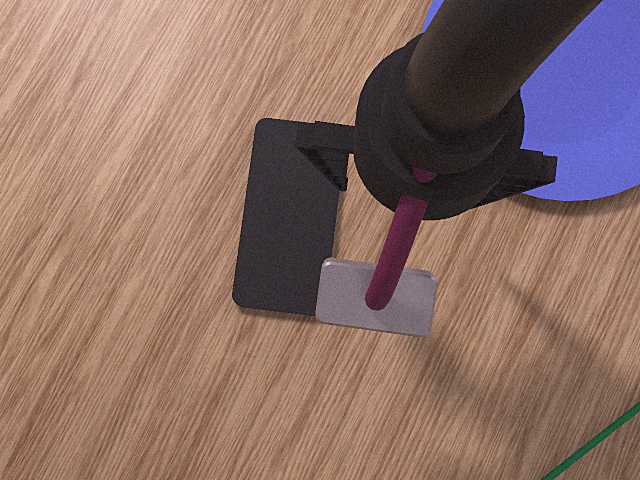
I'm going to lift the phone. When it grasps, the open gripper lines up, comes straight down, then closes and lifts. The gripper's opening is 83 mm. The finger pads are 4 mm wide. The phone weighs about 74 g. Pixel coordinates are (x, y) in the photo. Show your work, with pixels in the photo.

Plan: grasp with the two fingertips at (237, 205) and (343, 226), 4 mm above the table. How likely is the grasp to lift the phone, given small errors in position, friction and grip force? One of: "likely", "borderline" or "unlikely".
Way in: clear.
The fingers overlap it by 5 mm from their tips.
Width at the pads: 71 mm
Once gripped, the pads press on it head-on.
Weight: about 74 g
Center of mass: (290, 215), 3 mm horizontally from the middle of where it's gripped
The pads can hold that.
Answer: likely
